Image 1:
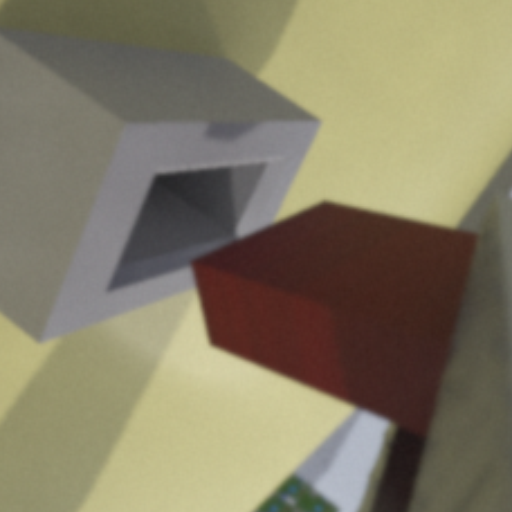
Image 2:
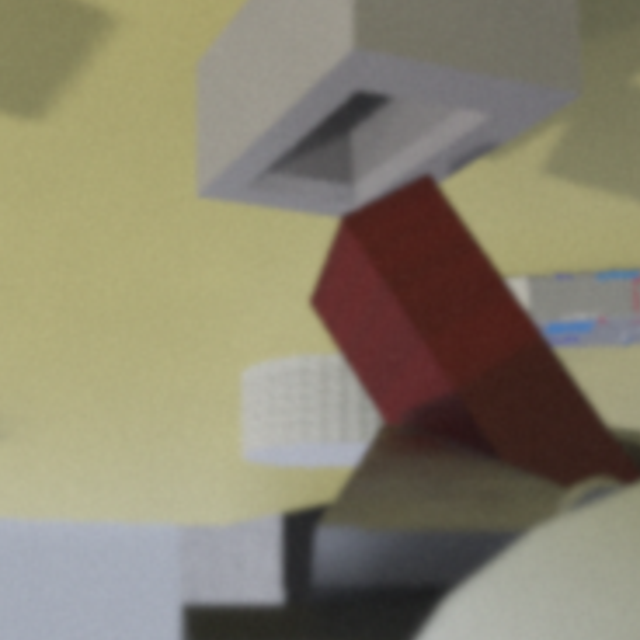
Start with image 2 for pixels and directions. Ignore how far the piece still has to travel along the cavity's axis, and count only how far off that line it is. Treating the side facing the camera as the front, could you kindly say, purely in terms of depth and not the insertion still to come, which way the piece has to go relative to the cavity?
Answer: Toward the back
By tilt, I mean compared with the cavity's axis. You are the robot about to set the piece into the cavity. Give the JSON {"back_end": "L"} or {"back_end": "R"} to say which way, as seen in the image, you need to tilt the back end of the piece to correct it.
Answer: {"back_end": "L"}
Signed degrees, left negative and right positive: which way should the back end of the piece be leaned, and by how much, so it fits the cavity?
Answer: -29°
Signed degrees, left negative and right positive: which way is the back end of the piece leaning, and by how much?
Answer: +29°
